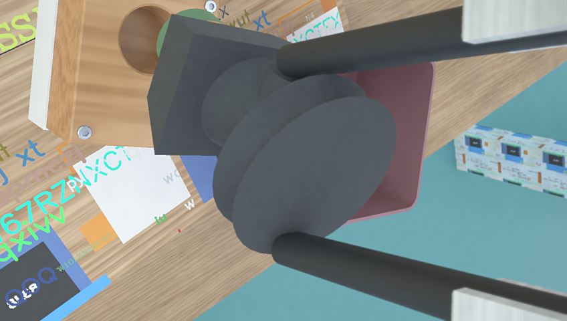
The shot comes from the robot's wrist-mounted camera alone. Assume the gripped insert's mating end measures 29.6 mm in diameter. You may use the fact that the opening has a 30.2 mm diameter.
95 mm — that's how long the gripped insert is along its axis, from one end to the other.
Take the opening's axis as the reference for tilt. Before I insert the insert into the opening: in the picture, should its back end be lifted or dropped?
Lifted
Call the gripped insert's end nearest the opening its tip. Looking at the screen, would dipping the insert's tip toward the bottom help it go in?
Yes
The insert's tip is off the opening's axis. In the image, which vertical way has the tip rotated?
Up
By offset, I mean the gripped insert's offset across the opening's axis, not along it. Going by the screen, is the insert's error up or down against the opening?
The error is up on the screen.
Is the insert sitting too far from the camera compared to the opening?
Yes
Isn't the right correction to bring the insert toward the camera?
Yes
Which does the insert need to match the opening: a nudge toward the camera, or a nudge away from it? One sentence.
It needs a nudge toward the camera.
